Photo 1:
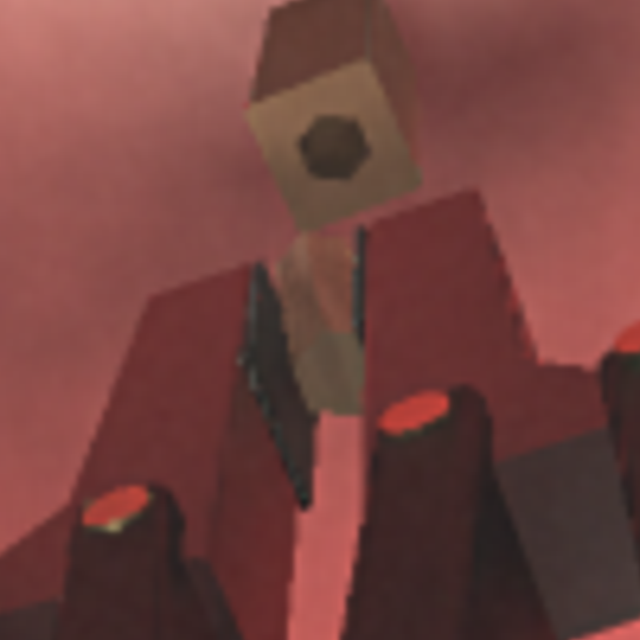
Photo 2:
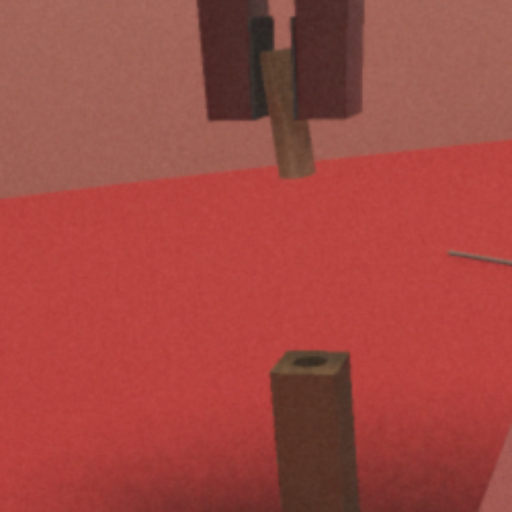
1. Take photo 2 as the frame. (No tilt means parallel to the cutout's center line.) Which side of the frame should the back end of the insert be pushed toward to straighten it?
Right

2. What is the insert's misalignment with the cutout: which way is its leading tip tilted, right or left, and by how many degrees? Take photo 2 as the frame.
Right, 6.4 degrees

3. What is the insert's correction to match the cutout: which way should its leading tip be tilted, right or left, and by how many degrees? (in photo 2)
Left, 6.4 degrees
